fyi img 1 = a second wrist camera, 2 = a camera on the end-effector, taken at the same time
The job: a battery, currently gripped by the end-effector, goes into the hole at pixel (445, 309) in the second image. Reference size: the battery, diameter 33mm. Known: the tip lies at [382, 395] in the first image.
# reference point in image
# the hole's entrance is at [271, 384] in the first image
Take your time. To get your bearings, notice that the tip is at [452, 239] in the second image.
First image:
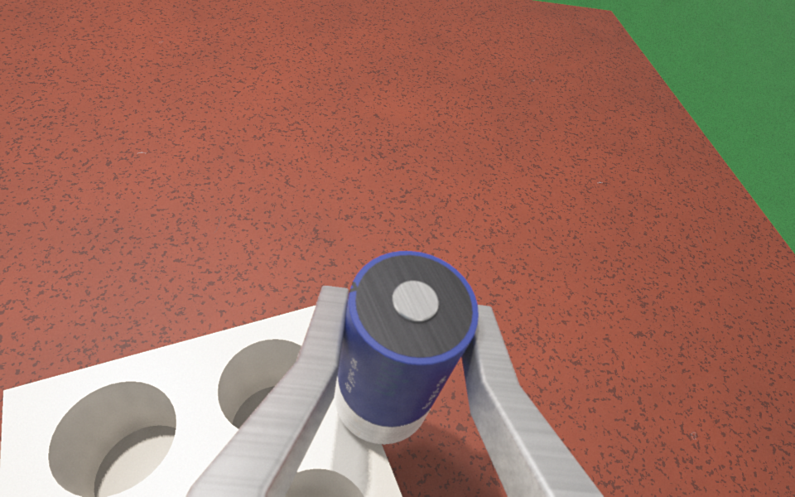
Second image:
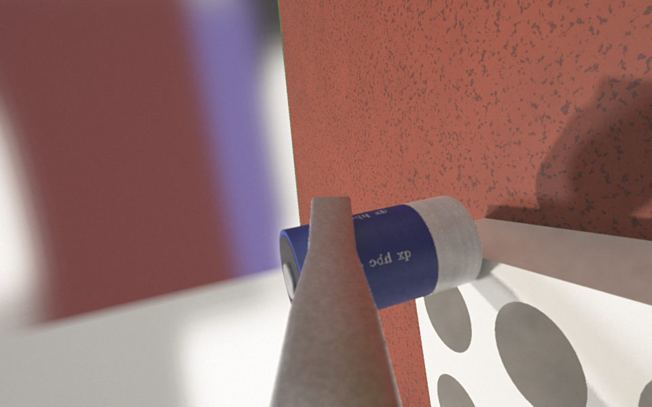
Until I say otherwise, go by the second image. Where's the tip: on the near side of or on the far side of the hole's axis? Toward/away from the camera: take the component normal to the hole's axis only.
near side
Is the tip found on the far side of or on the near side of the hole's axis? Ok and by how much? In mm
29.1 mm to the near side
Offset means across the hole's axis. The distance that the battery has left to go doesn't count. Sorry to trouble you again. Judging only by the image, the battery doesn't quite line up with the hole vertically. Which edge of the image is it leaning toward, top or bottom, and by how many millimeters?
Top, 25.0 mm
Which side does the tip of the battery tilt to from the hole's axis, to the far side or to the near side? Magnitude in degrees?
1.0 degrees to the far side
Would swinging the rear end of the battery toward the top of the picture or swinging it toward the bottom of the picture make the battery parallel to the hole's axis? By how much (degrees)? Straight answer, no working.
0.5 degrees up
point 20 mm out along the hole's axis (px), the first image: [268, 358]
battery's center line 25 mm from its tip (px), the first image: [393, 364]
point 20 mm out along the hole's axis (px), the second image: [402, 322]
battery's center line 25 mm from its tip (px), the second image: [391, 254]
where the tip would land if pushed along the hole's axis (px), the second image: [460, 237]
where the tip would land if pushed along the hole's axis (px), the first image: [381, 399]
